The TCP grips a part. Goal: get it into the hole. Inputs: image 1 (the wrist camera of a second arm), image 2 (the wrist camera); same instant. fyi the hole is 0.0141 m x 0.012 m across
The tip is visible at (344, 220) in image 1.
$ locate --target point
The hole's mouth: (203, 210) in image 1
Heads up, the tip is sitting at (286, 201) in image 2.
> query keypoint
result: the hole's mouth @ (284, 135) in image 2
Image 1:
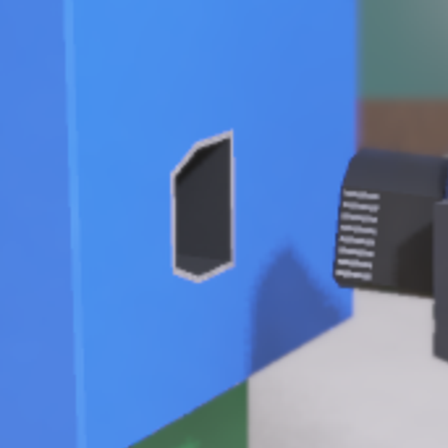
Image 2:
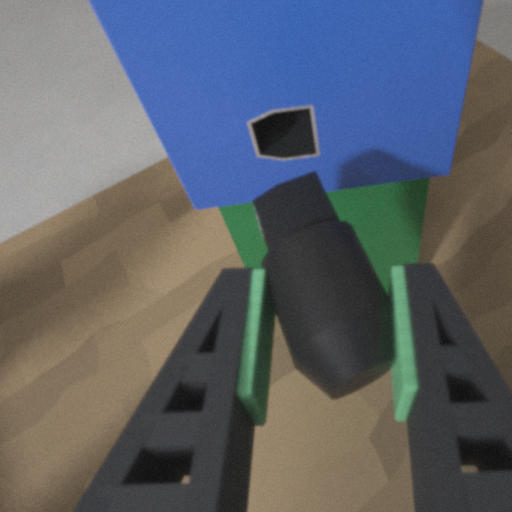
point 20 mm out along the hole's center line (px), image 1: (372, 231)
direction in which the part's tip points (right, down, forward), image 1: [-0.98, -0.13, 0.17]
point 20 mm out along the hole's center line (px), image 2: (289, 218)
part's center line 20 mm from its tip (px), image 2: (330, 304)
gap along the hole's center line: 0.017 m
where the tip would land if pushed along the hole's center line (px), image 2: (282, 133)
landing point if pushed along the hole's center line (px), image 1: (202, 203)
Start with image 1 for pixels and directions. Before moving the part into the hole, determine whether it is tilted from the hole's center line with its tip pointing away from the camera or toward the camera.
toward
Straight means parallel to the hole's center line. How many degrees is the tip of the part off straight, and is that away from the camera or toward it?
17°, toward the camera
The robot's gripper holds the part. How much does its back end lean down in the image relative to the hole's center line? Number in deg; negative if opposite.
0
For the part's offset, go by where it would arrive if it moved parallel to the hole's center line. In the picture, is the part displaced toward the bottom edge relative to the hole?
No
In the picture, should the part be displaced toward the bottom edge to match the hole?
Yes
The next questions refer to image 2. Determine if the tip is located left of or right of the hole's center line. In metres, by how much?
0.000 m
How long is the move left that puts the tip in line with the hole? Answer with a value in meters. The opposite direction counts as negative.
0.000
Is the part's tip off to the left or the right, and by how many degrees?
The left, 17°
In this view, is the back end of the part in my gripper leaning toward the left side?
No
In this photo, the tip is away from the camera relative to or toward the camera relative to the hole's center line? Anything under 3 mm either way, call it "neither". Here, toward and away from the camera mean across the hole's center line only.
neither
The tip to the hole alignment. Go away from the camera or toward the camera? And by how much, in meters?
0.001 m away
